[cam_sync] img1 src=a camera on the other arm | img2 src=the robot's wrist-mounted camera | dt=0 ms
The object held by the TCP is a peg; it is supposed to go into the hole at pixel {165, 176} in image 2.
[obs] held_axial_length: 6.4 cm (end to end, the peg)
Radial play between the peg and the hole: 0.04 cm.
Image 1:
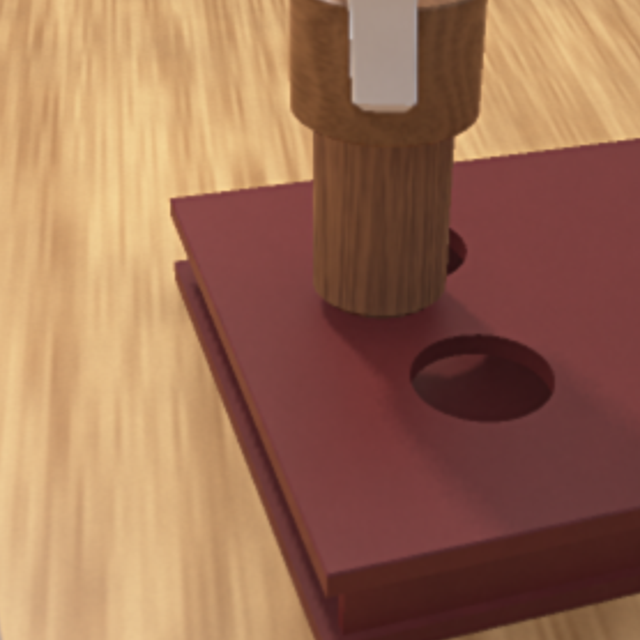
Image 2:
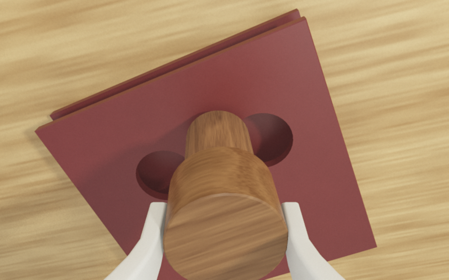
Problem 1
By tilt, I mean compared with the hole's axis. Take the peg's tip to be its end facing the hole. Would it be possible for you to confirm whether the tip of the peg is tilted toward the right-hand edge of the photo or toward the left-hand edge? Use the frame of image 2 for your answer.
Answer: It is tilted toward the left-hand edge.
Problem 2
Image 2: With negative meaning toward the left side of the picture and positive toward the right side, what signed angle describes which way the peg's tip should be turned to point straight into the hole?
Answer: +3°
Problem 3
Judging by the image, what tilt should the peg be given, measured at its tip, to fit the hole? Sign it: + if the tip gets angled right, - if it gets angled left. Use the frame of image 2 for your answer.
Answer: 3°
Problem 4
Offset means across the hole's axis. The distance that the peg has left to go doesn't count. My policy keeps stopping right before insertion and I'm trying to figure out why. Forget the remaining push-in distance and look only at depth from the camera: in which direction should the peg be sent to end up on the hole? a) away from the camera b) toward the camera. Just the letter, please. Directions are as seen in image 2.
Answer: a
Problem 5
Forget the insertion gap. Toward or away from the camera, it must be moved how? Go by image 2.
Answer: Away from the camera
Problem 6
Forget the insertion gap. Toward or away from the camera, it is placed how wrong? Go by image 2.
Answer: Too much toward the camera
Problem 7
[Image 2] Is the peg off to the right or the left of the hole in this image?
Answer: The right
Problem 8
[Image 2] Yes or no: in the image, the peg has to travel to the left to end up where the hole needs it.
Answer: Yes
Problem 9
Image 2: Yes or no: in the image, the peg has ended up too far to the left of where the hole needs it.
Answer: No
